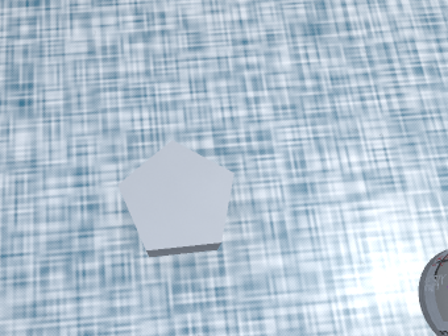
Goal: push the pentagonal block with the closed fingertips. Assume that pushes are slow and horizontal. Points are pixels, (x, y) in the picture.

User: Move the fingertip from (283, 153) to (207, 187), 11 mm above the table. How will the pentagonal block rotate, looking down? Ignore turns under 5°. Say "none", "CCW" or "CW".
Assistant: none
